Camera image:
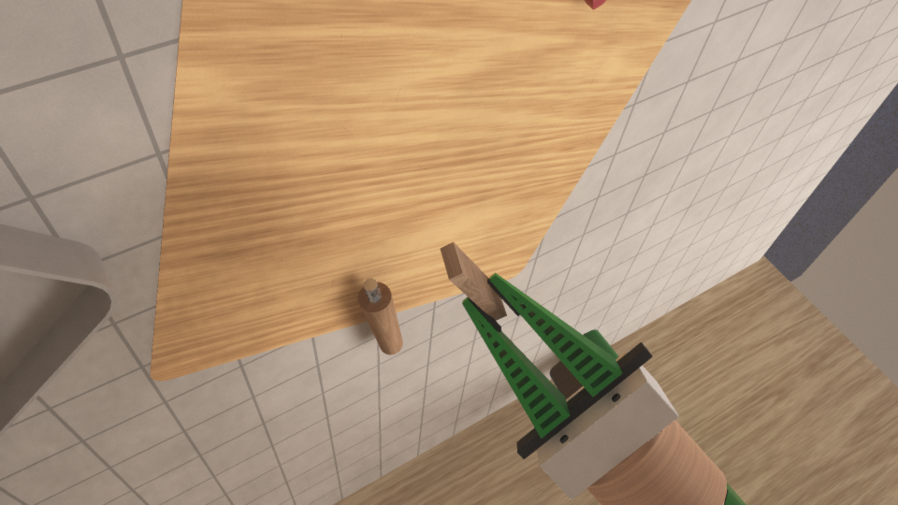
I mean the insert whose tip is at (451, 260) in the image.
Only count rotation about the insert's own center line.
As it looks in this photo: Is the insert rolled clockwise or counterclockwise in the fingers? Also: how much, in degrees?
clockwise, 16°
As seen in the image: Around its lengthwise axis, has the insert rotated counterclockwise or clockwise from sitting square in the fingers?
clockwise
